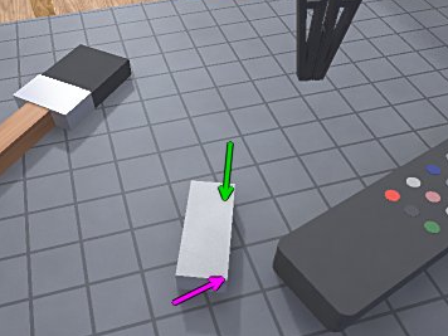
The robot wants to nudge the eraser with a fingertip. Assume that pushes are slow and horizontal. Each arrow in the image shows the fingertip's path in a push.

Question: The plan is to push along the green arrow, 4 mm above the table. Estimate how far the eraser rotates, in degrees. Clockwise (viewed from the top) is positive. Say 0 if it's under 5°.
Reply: 0
